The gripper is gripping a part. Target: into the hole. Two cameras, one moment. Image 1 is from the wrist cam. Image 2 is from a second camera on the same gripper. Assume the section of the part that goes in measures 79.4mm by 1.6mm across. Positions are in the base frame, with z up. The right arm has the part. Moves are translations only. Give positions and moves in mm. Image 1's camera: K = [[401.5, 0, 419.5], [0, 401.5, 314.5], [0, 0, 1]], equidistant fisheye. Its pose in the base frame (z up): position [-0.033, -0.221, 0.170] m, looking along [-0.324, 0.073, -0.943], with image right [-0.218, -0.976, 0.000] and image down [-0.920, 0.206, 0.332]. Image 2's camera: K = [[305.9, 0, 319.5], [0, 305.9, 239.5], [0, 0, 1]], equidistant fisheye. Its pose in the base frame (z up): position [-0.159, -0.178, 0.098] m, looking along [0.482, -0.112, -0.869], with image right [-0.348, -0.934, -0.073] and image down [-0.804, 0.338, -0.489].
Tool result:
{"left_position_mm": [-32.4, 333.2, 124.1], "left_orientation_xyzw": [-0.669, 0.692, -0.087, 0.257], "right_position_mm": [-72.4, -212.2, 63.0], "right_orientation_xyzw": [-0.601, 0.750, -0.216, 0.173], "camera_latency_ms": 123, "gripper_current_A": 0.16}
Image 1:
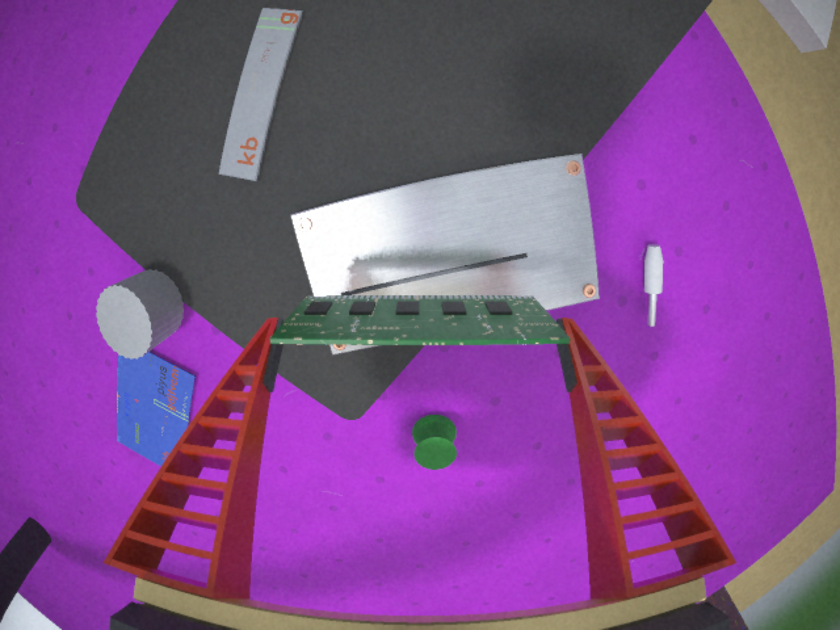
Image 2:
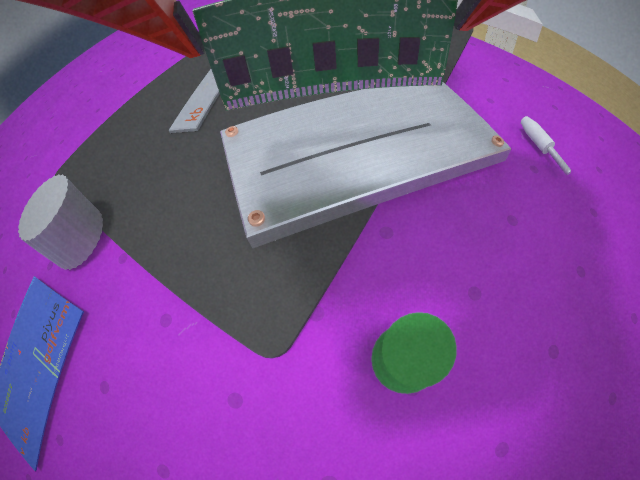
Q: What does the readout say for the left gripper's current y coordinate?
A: 333.2

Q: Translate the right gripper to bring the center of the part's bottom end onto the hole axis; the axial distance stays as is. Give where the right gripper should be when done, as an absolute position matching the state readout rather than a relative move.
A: [-72.5, -217.9, 63.0]

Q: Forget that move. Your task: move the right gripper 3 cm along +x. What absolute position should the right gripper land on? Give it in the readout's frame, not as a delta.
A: [-42.4, -212.2, 63.0]
